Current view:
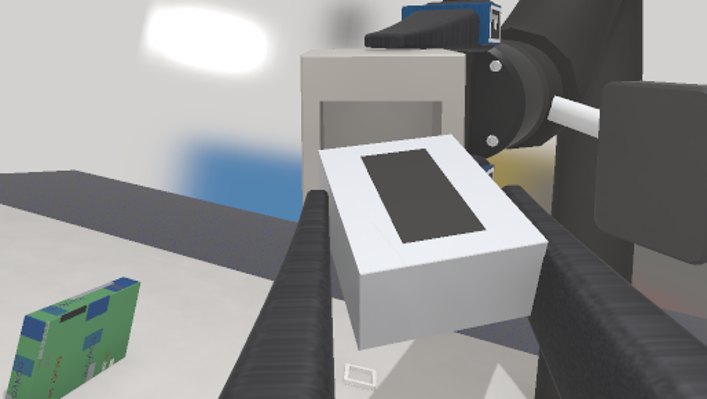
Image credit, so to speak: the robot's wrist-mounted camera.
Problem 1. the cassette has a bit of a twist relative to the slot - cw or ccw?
ccw
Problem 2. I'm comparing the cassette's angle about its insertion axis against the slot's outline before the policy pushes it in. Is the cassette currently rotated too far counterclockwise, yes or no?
Yes.
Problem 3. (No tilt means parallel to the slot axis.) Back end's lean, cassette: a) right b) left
a
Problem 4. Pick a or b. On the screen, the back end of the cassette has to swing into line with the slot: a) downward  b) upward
b
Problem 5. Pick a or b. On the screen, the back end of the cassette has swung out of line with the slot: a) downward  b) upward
a
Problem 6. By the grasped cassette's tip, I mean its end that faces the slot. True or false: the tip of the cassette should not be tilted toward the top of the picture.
True
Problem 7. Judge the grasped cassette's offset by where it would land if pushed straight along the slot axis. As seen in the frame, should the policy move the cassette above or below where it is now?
Above
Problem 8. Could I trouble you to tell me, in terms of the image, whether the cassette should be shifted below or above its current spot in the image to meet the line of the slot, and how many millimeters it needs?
Above, 6.3 mm
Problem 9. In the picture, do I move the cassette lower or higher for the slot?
Move it higher in the picture.
